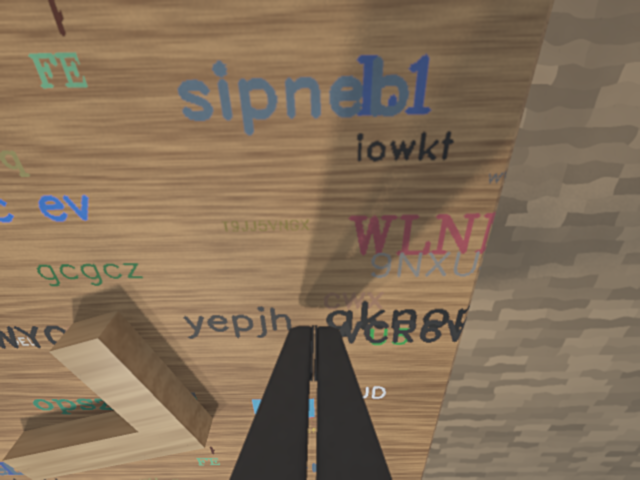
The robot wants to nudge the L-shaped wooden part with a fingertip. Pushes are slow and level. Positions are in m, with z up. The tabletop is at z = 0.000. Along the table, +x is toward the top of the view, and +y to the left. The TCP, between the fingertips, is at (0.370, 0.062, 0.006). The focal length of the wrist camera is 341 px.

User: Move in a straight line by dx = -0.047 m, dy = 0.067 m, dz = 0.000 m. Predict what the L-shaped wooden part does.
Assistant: It slides along with almost no turn.

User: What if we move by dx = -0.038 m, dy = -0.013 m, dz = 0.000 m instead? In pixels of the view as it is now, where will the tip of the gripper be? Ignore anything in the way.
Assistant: (347, 395)

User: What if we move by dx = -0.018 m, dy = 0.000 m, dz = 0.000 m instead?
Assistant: (314, 362)

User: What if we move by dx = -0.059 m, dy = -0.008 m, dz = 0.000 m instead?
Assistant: (333, 425)

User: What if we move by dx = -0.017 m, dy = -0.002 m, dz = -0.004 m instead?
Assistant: (319, 355)

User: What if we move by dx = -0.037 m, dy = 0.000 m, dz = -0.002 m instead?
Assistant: (315, 391)
